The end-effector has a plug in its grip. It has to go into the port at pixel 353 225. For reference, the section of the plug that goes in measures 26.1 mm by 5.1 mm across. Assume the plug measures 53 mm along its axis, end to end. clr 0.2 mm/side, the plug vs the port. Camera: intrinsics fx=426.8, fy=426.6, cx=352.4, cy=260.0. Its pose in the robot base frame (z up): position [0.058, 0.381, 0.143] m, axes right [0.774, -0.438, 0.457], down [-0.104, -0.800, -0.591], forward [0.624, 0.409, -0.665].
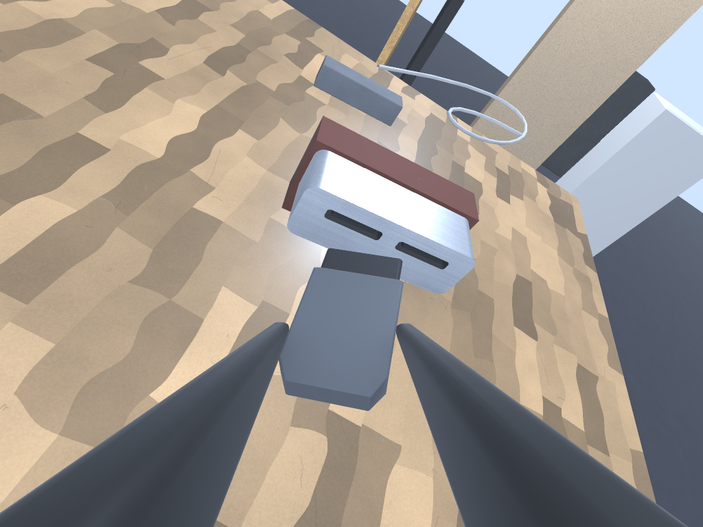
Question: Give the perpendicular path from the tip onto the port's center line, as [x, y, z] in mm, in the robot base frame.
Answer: [1.0, -0.7, -16.6]
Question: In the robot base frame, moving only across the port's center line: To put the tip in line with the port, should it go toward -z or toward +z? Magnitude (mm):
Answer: -z, 16.6 mm
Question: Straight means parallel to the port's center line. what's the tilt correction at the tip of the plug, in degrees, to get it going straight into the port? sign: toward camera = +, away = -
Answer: +3.2°
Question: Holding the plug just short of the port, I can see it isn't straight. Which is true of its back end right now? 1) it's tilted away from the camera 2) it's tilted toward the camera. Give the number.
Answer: 2
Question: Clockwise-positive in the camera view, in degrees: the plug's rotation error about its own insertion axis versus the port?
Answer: -26.4°
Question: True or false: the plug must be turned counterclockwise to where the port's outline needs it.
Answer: False
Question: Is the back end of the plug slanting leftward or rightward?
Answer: It slants leftward.
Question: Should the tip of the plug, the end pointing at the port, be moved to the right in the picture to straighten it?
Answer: No
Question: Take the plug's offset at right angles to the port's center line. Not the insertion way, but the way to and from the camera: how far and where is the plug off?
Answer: 15.8 mm too close to the camera
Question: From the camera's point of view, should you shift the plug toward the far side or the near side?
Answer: The far side
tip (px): (364, 258)
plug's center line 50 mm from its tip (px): (329, 385)
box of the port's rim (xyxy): [324, 209, 382, 240]
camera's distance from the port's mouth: 18.2 cm
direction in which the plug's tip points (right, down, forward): [0.20, -0.66, 0.73]
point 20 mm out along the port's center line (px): (349, 258)
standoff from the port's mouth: 34.3 mm
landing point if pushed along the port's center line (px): (370, 197)
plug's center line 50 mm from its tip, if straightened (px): (351, 394)
